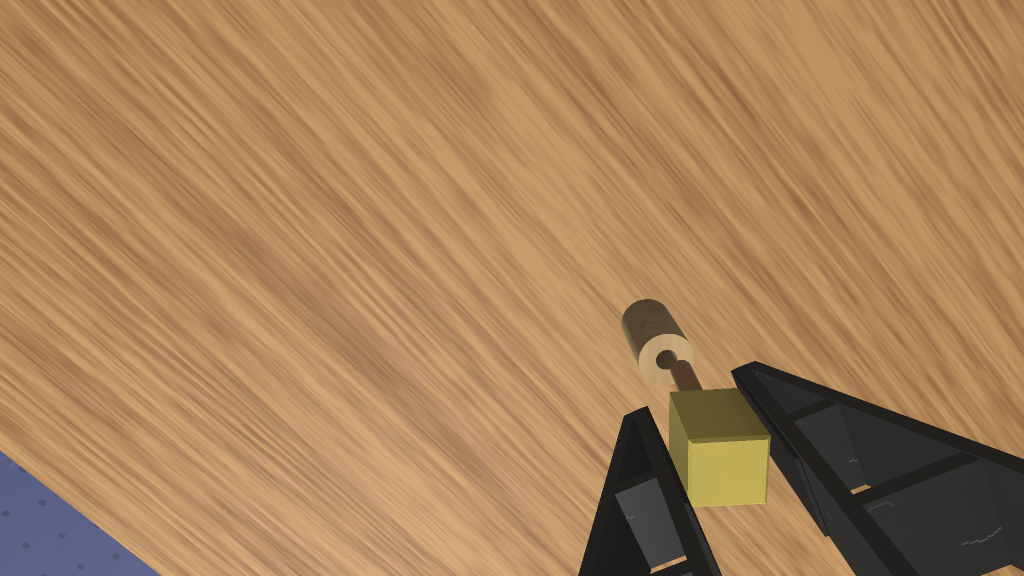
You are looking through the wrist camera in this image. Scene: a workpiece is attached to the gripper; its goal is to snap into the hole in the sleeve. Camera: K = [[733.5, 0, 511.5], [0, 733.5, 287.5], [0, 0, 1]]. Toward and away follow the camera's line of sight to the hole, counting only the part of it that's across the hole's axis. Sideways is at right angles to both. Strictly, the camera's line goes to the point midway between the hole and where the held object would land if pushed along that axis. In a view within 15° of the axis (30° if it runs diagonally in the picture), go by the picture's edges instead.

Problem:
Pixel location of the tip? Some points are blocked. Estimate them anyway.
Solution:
(680,368)

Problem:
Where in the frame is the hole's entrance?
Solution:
(666,359)

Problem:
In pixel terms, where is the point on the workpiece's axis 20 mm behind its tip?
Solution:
(704,419)

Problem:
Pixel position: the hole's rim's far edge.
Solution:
(671,368)

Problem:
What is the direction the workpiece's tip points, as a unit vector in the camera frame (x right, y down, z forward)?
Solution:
[0.01, -0.34, 0.94]

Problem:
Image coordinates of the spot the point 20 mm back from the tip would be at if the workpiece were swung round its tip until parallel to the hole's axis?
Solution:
(708,416)

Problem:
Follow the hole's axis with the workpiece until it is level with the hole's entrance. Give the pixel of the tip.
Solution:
(668,348)

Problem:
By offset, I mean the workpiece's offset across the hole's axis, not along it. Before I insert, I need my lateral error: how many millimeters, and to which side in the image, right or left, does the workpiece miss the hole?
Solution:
1.6 mm, right

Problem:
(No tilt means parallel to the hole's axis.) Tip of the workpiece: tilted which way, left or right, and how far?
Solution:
3° to the right

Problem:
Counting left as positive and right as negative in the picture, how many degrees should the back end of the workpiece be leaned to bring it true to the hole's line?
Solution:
-3°

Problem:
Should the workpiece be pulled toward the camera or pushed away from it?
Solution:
pushed

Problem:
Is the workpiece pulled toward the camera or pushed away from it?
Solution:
pulled

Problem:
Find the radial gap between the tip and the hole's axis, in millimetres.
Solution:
2.6
